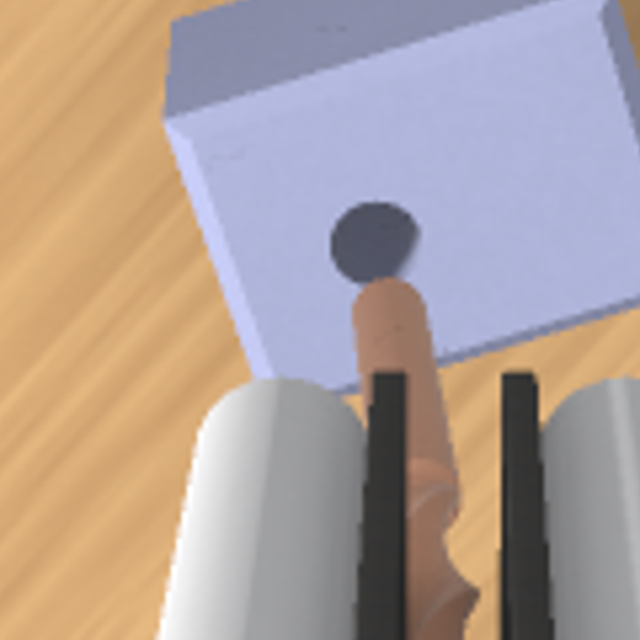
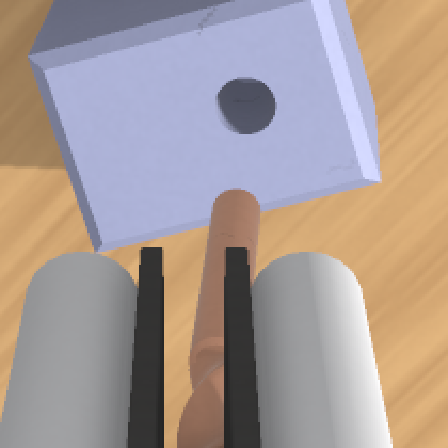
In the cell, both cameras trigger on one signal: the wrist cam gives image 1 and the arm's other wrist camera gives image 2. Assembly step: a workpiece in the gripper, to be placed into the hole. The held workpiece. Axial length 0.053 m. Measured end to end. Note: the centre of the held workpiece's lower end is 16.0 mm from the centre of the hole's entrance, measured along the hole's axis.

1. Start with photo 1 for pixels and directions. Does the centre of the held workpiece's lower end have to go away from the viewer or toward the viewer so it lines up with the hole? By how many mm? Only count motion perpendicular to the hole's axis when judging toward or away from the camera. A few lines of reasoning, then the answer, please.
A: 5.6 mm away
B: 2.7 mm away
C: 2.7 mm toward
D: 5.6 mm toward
Photo 1: leading end at (388, 310), hole at (376, 244)
Photo 2: leading end at (236, 208), hole at (245, 106)
Let g be the gap along the axis, d the offset away from photo 1's camera, and s the offset to the right in photo 1
s ≈ 0.3 mm
In photo 1 it looks 3.4 mm out along the axis: 0.37 g + 0.93 d = 3.4
In photo 2 it looks 8.1 mm out along the axis: 0.35 g - 0.92 d + 0.18 s = 8.1
Solving: g = 15.9 mm, d = -2.7 mm
Final answer: B
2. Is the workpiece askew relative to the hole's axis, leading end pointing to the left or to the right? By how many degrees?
left, 1 degree
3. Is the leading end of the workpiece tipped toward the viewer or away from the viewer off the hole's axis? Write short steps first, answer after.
If it were straight, the workpiece would be seen about 23° from end-on
It's seen about 21° from end-on
Its back end leans 23 - 21 = 2° toward the viewer, so its leading end points away from the viewer
Final answer: away
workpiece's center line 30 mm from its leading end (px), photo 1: (428, 567)
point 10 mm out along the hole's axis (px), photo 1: (383, 313)
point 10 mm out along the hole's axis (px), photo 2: (240, 148)
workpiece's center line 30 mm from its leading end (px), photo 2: (210, 416)
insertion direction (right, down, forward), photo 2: [0.07, -0.30, 0.95]
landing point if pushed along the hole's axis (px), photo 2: (245, 135)
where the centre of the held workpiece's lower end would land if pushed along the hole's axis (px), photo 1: (375, 200)
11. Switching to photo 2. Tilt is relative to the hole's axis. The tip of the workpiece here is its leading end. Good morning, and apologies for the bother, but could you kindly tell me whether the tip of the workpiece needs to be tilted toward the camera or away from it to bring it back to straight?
Away
